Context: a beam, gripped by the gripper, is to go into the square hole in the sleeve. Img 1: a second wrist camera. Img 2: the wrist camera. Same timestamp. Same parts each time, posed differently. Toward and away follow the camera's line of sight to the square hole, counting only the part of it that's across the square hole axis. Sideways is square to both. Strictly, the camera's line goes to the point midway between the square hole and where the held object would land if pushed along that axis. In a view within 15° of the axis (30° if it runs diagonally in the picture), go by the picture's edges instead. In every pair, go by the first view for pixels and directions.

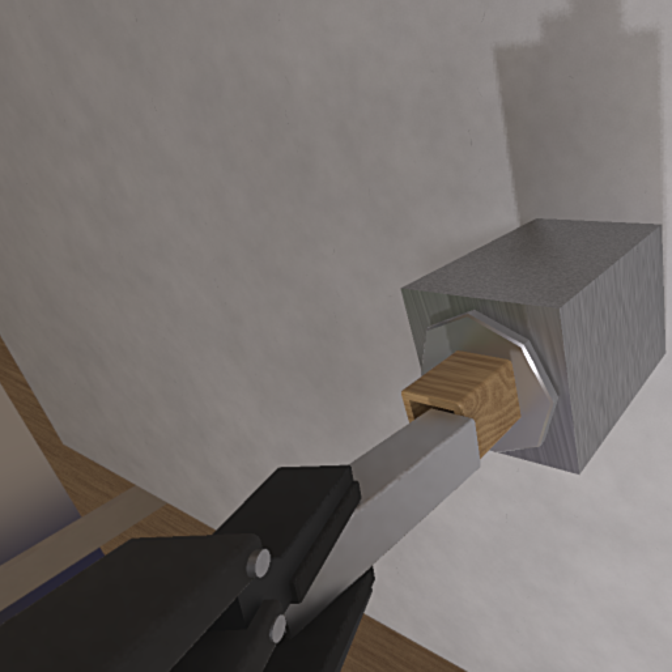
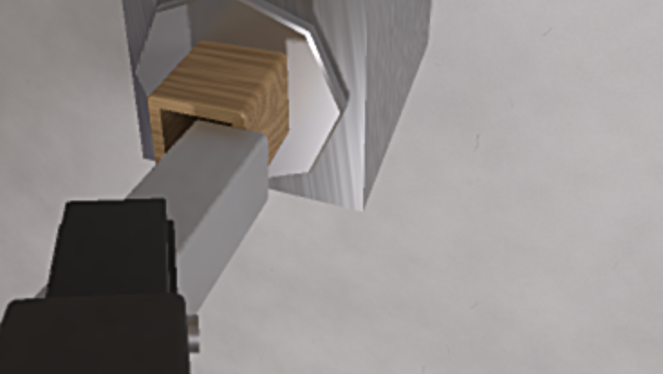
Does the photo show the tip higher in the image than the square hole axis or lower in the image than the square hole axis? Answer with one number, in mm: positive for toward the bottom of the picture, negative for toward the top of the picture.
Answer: 7
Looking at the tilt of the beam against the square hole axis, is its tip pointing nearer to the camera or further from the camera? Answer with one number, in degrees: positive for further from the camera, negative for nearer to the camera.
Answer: 4
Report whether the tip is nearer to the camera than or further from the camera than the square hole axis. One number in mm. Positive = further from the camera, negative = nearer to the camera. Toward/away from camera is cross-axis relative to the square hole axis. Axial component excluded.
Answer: -8
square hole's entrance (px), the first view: (436, 429)
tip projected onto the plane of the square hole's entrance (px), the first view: (459, 434)

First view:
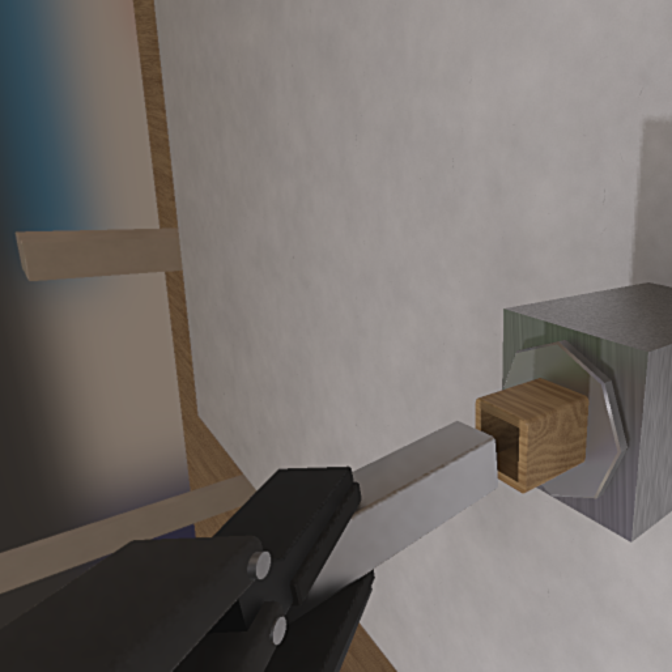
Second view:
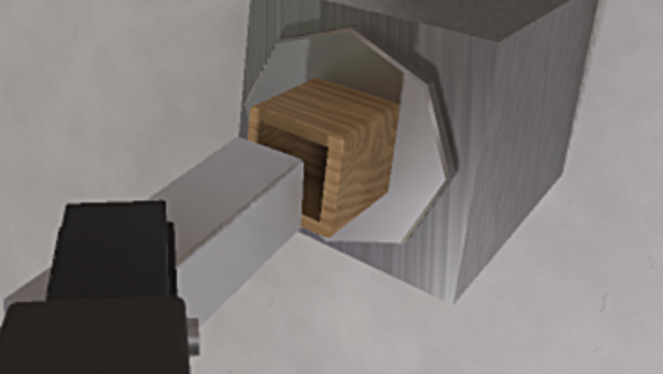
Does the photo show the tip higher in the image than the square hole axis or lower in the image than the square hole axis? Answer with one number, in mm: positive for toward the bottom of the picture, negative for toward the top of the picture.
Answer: 0
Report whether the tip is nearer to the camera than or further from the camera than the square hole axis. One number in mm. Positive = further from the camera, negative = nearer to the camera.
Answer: 0
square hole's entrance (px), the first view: (499, 445)
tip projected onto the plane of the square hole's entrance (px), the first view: (498, 444)

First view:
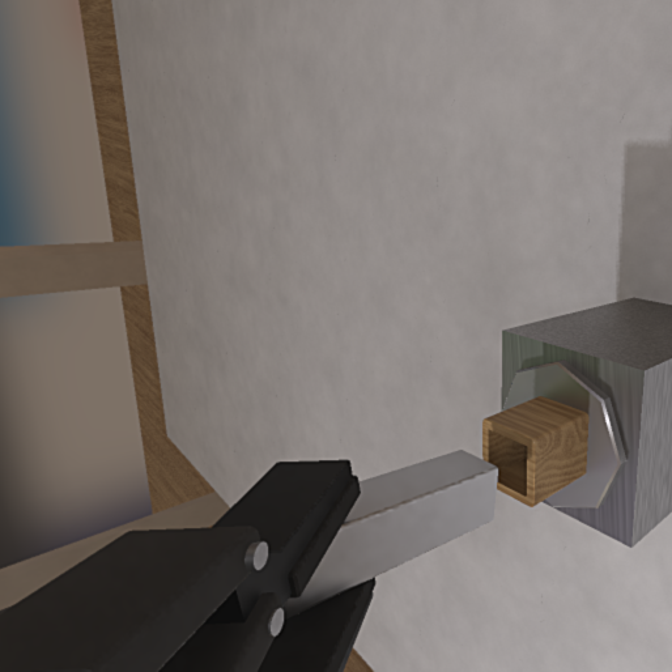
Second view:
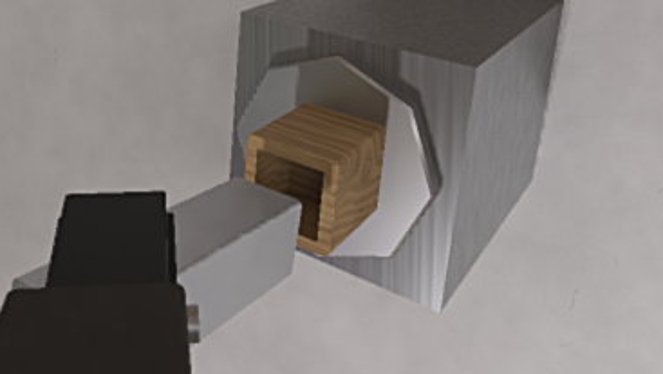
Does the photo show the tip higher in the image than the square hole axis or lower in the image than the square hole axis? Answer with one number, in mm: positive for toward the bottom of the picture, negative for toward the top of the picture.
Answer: 2
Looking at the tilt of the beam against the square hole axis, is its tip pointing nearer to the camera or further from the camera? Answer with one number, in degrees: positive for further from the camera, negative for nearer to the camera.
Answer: 4
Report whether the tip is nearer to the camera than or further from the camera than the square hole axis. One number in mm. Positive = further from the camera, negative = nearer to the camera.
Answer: -2
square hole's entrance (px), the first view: (507, 462)
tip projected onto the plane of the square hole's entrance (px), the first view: (512, 465)
